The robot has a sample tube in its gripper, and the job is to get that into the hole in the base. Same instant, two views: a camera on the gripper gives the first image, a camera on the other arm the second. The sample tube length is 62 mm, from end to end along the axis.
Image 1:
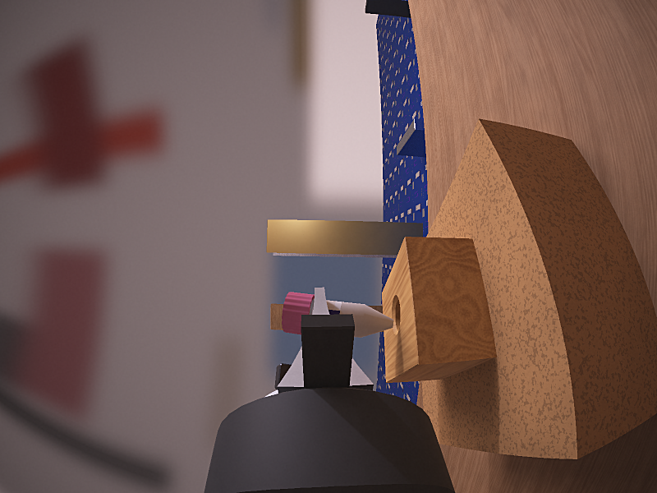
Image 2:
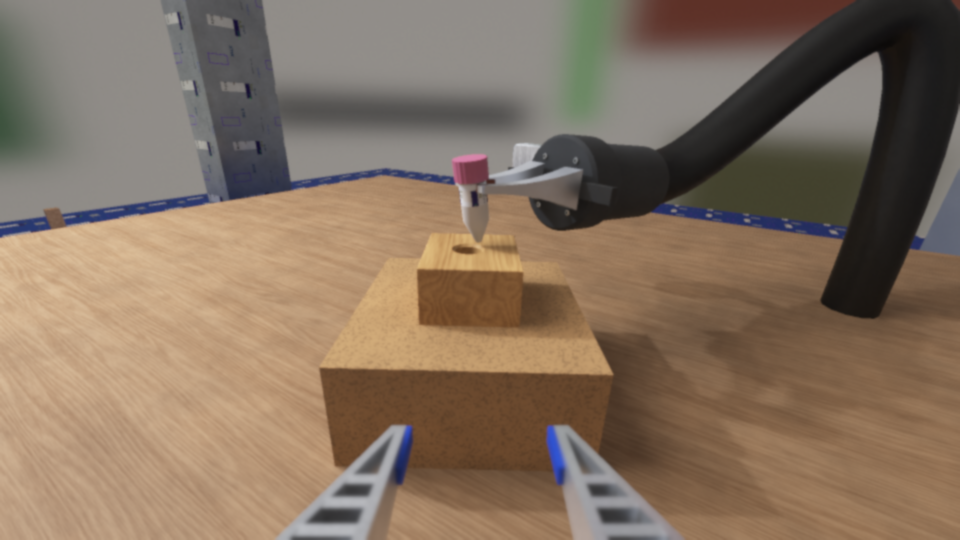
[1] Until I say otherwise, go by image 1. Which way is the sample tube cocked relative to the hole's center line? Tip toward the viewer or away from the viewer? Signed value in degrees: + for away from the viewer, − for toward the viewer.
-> -7

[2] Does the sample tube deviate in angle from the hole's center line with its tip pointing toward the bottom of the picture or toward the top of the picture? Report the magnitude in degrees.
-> Down, 6°

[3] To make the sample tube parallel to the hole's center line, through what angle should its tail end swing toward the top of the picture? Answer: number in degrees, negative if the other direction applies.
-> -6

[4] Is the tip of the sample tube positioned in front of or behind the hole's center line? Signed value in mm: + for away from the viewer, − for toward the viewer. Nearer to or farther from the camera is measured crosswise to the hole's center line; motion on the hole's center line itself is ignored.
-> -9
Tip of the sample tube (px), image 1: (393, 323)
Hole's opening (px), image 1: (395, 314)
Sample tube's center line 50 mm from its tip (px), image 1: (307, 314)
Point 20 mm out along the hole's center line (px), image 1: (363, 315)
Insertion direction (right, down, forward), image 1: [1.00, 0.02, 0.00]
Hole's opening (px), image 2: (468, 248)
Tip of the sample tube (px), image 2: (478, 241)
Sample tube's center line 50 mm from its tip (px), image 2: (471, 175)
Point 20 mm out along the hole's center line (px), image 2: (468, 222)
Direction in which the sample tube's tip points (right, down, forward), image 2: [0.10, 0.89, 0.45]
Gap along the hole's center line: 4 mm
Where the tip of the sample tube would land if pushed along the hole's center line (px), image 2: (478, 246)
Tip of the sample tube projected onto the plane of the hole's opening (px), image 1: (399, 323)
